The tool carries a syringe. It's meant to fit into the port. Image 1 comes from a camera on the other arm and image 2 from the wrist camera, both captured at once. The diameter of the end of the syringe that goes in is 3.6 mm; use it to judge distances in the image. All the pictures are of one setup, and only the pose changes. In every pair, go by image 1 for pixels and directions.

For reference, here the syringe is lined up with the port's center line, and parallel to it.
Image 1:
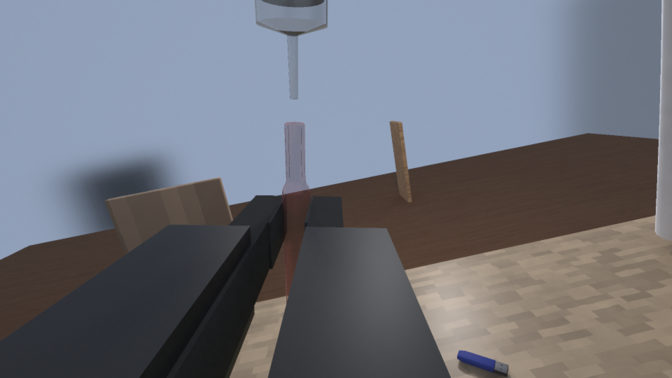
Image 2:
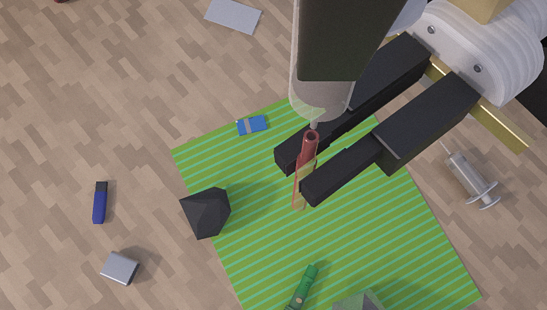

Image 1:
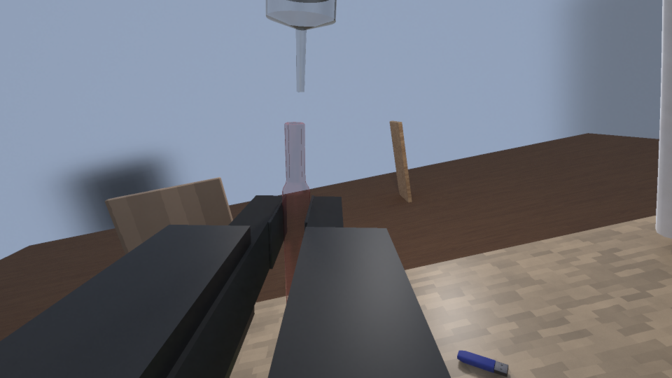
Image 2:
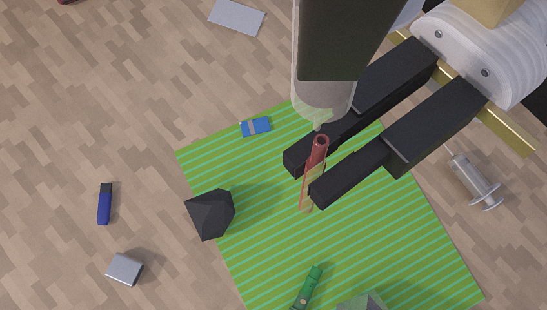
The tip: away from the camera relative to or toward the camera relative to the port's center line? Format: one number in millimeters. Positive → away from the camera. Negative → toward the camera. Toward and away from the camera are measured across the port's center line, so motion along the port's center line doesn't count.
2.6
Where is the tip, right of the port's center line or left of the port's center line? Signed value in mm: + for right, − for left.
2.3
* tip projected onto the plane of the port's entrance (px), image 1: [300, 122]

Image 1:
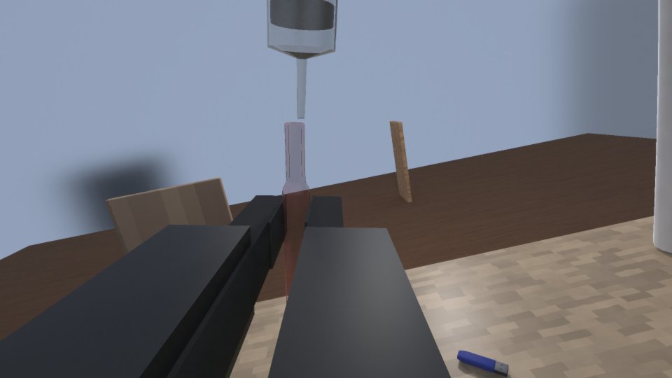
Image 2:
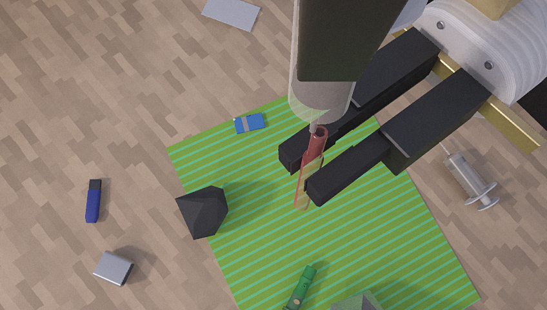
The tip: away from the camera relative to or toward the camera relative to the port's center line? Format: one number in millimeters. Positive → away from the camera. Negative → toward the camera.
2.6
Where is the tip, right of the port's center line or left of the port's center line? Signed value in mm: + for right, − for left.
2.3
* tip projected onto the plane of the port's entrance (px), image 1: [301, 122]

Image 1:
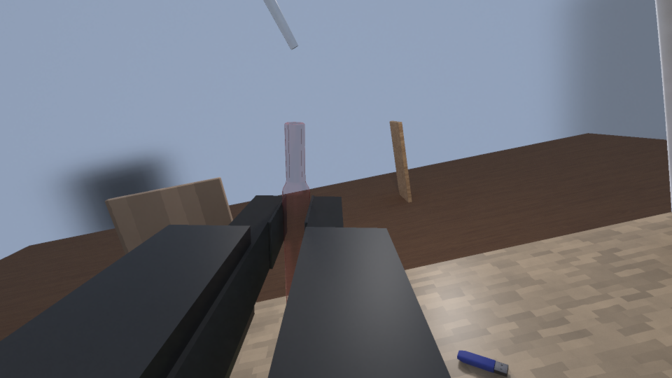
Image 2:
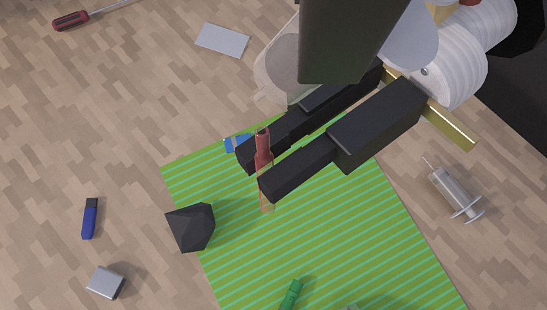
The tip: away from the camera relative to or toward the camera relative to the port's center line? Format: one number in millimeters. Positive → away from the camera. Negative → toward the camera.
1.0
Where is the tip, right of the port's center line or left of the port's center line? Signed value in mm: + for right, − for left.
0.6
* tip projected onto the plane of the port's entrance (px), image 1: [296, 122]
